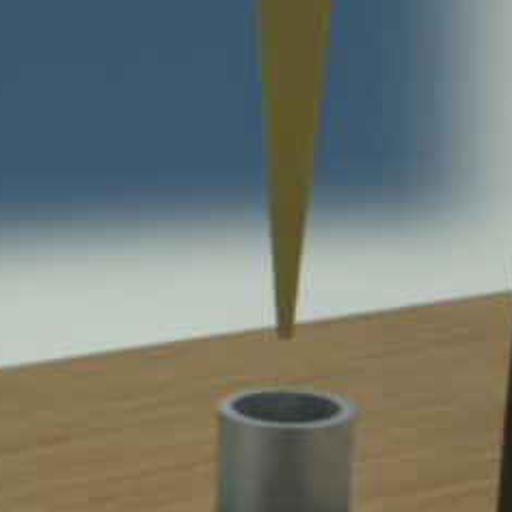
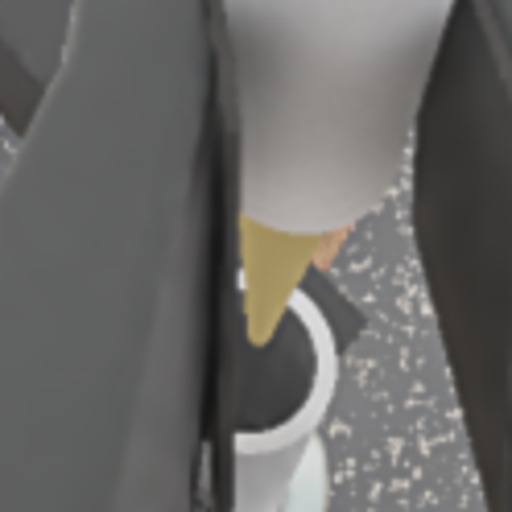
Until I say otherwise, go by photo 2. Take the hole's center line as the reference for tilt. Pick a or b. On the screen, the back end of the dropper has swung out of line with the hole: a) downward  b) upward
b
